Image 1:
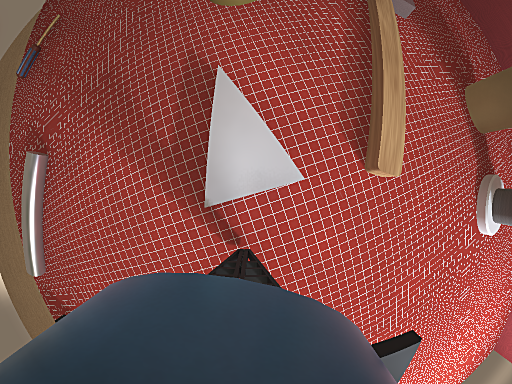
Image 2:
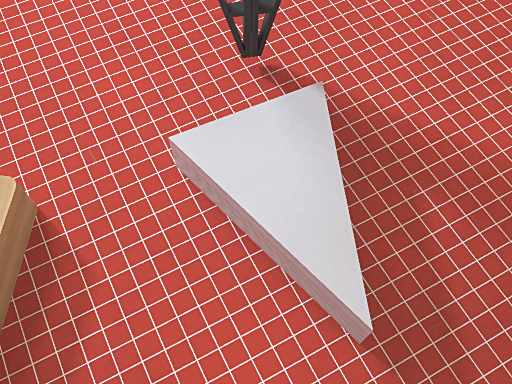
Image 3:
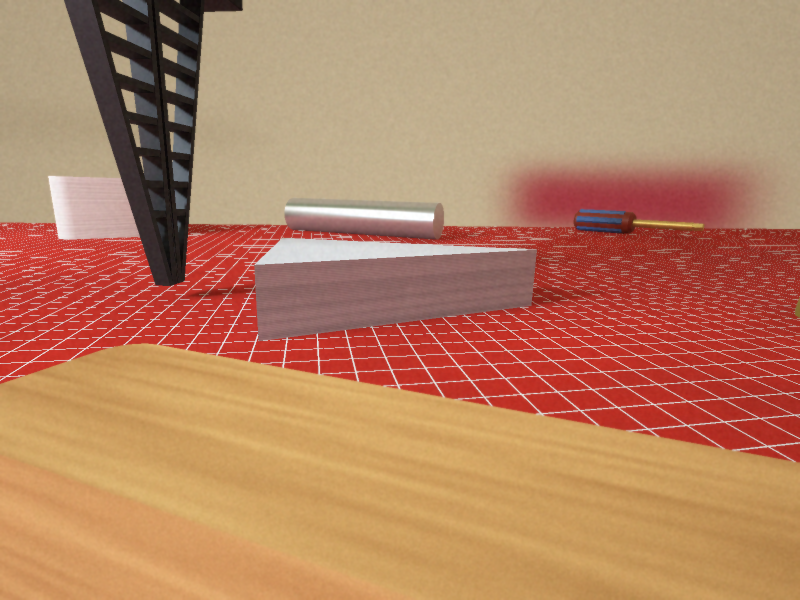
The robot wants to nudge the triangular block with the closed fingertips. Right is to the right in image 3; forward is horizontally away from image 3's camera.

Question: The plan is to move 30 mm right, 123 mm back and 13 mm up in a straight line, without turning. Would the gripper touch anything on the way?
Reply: No
